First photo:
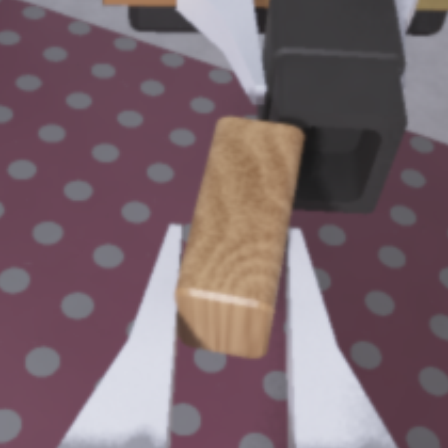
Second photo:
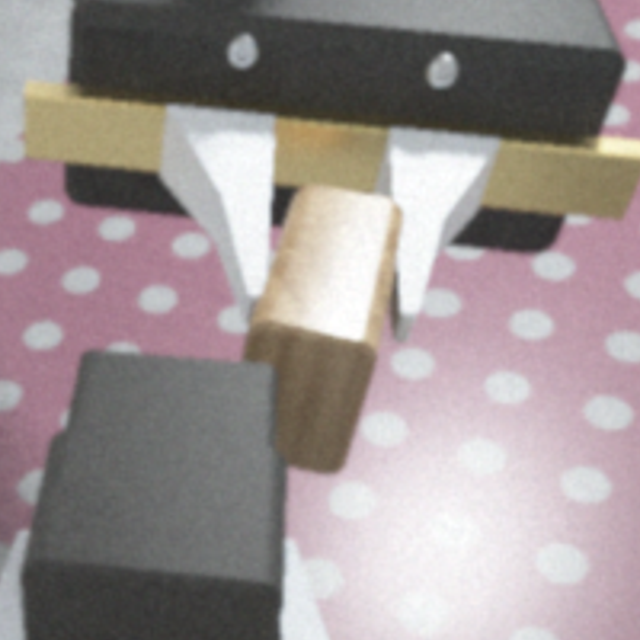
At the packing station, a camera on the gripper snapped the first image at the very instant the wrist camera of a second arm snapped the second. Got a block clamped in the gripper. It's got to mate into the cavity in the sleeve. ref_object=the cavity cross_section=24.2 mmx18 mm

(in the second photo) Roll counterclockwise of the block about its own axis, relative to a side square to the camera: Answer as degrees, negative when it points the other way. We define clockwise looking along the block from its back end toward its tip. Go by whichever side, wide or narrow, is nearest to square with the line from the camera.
-1
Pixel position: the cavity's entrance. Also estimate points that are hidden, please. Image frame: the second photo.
(171, 447)
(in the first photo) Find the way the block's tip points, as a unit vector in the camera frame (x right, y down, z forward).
[0.20, -0.84, 0.50]
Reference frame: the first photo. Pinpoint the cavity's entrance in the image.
(330, 166)
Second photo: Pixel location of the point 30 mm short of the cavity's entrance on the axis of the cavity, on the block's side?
(187, 316)
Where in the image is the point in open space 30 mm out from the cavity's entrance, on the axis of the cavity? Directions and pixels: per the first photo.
(339, 285)
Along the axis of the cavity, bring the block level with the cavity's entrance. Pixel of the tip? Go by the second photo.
(296, 423)
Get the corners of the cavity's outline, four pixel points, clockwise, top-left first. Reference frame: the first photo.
(297, 125), (385, 130), (359, 203), (282, 198)
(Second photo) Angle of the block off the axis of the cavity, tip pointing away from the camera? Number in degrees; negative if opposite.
-4
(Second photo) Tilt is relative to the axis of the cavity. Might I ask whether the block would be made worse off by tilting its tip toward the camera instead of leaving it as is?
Yes
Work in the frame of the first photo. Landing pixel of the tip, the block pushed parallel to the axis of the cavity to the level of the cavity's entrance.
(258, 142)
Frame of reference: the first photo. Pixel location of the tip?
(258, 155)
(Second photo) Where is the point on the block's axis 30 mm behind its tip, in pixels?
(328, 290)
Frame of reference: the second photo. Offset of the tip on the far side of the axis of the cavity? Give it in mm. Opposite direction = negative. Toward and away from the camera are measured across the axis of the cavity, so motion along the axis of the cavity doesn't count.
-6
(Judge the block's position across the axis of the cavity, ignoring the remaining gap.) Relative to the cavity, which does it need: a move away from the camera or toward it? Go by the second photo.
away
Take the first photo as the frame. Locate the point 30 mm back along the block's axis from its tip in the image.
(231, 281)
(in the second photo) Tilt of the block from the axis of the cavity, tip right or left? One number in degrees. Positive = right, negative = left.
-9
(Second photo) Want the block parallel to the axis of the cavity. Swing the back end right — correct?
no
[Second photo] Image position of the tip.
(296, 405)
